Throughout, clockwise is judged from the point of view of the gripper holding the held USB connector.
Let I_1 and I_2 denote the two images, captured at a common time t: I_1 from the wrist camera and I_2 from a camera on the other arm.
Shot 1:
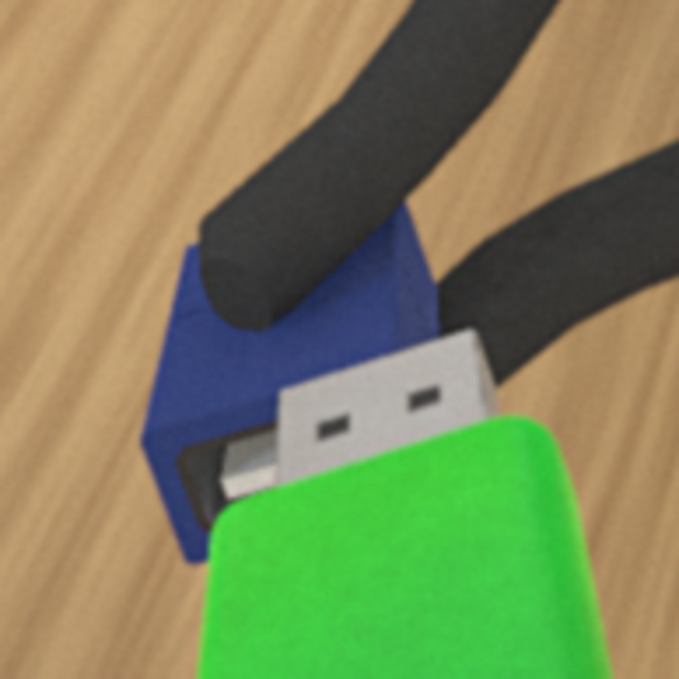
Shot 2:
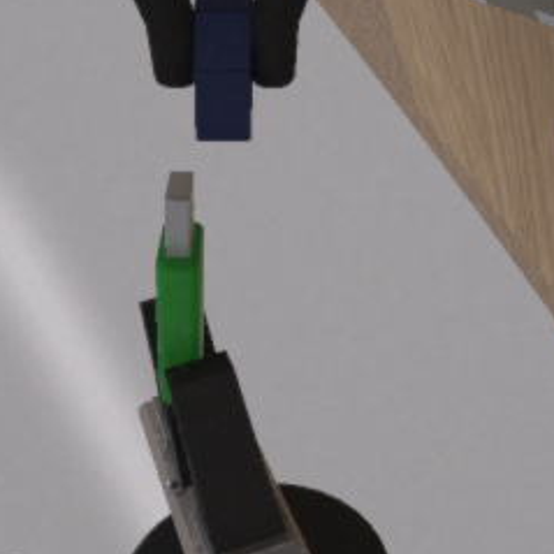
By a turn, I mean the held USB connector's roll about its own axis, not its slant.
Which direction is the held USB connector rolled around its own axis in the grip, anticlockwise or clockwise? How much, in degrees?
17.8 degrees anticlockwise
